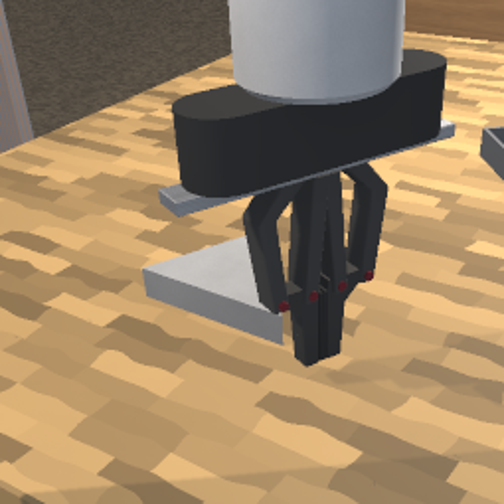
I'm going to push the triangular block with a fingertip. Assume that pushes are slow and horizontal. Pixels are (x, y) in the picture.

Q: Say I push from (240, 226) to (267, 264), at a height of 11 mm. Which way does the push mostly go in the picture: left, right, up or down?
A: down

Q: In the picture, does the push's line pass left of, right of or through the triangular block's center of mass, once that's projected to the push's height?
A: Right of it

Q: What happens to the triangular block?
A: It slides, and turns clockwise by about 25° (seen from above).
